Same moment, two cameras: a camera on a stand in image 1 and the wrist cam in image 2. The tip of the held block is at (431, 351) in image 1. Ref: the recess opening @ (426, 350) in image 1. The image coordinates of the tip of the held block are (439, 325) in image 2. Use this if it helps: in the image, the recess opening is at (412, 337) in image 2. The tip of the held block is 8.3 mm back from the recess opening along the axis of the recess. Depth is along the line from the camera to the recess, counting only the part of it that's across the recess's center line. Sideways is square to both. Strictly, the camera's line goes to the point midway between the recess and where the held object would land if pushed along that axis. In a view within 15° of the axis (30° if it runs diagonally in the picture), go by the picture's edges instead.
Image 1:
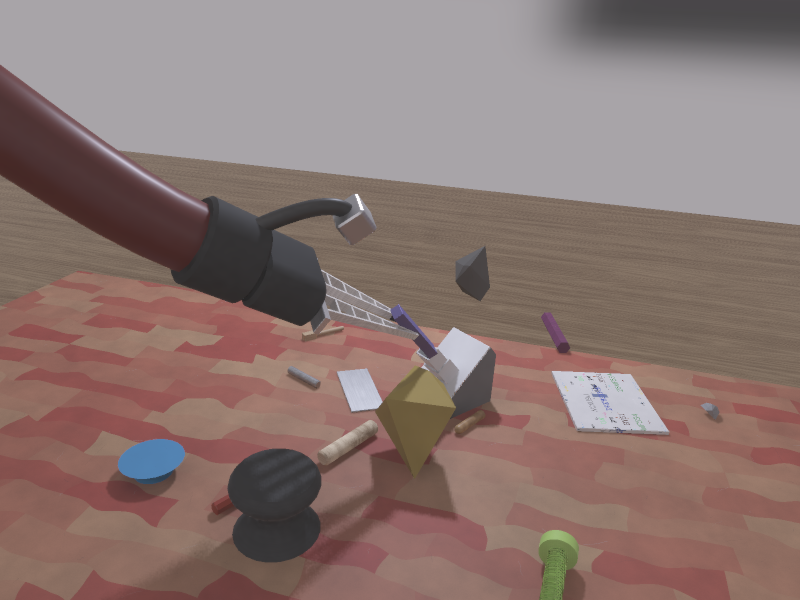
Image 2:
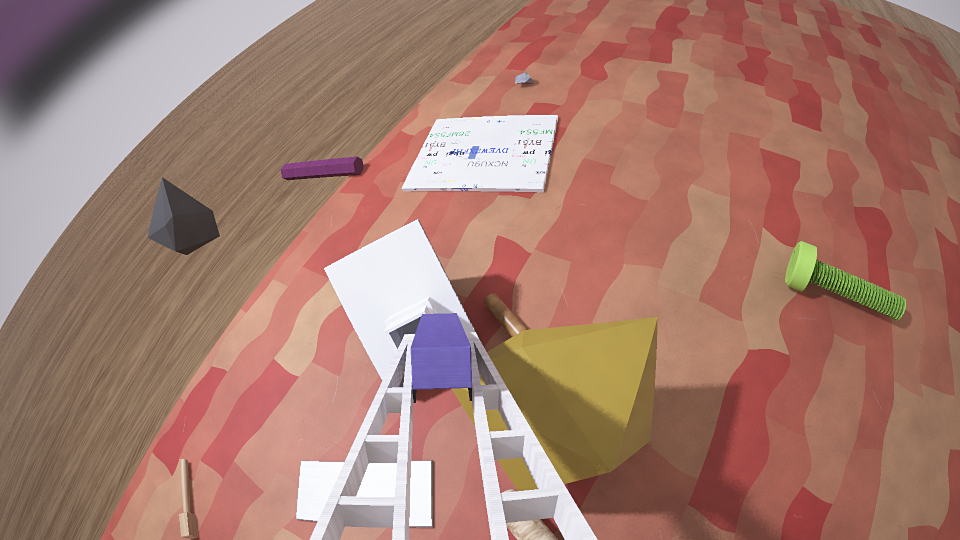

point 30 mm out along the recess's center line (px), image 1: (413, 336)
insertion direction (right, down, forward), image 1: [0.47, 0.55, 0.69]
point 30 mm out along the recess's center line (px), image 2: (407, 350)
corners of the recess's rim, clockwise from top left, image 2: (388, 332), (422, 315), (436, 341), (402, 358)
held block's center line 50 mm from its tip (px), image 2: (440, 348)
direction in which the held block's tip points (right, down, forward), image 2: [-0.10, 0.00, 1.00]
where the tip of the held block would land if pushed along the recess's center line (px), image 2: (439, 323)
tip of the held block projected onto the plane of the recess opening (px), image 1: (434, 355)
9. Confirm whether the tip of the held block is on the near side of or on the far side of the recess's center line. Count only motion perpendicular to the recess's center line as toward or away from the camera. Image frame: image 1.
near side
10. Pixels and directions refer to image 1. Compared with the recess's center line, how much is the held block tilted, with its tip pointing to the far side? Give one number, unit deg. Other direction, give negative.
0
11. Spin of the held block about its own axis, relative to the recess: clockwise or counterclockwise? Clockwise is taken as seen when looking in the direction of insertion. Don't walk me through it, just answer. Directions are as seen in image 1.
clockwise
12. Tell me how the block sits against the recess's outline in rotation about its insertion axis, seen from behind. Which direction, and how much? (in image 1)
Clockwise, 26 degrees
